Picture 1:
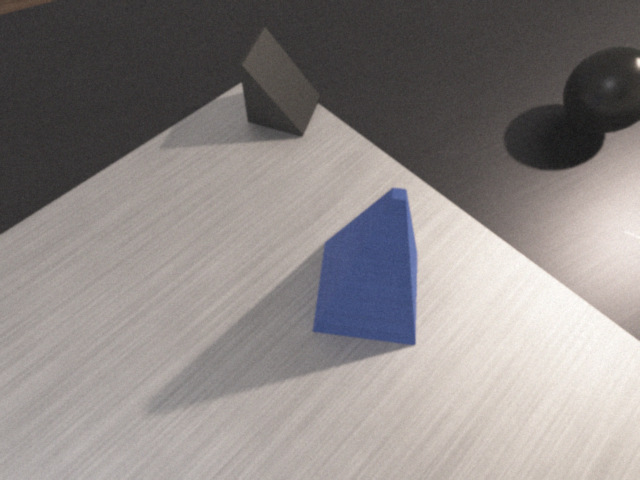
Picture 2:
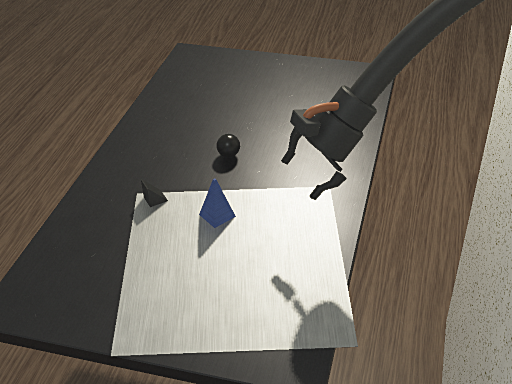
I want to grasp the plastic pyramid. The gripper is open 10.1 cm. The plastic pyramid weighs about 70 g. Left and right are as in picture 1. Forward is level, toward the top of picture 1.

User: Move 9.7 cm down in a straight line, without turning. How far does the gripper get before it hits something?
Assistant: All the way
